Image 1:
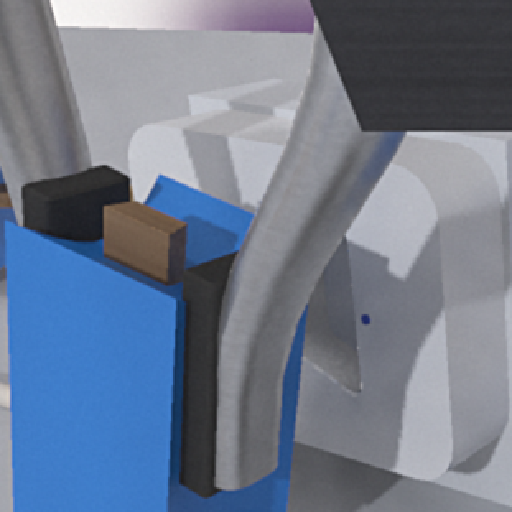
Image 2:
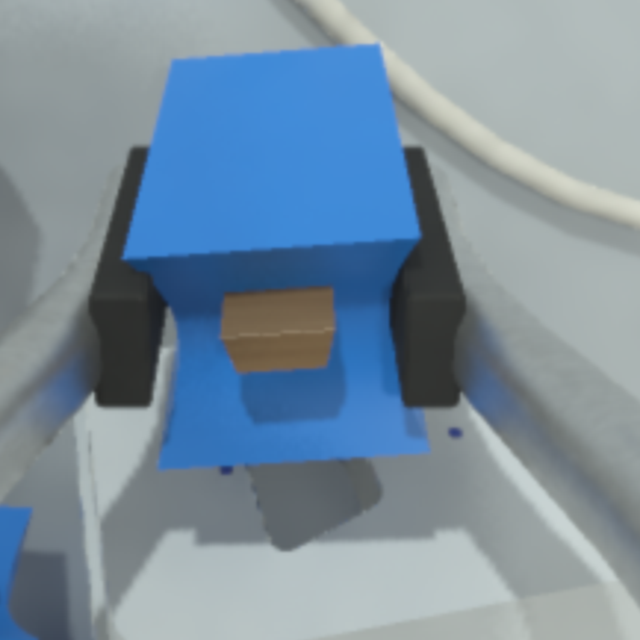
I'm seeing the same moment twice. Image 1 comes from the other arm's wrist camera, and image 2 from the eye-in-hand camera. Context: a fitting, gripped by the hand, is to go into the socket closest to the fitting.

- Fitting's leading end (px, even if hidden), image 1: (267, 332)
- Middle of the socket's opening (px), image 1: (318, 307)
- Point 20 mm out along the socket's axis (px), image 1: (233, 344)
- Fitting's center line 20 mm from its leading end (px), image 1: (179, 377)
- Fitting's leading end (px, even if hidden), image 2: (298, 379)
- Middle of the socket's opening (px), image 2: (306, 457)
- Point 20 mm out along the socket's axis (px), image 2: (307, 338)
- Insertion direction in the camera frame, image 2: [0.00, 0.93, 0.37]
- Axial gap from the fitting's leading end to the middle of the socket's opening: 14 mm
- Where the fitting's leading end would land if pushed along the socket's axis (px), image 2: (297, 460)
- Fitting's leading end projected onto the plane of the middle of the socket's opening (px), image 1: (324, 307)
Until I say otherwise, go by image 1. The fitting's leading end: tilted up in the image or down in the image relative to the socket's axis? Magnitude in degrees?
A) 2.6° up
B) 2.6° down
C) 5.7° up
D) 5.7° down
A
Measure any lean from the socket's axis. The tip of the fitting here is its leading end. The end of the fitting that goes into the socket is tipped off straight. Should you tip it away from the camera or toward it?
toward
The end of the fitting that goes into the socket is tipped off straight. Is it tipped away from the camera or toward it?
away
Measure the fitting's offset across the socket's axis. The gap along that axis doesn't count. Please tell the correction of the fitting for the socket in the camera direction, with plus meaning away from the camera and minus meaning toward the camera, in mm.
+1 mm
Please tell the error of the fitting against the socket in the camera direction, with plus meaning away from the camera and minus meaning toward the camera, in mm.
-1 mm
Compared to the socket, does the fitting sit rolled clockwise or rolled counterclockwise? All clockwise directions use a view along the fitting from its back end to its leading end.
Clockwise
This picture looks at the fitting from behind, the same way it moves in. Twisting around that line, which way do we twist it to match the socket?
Counterclockwise.
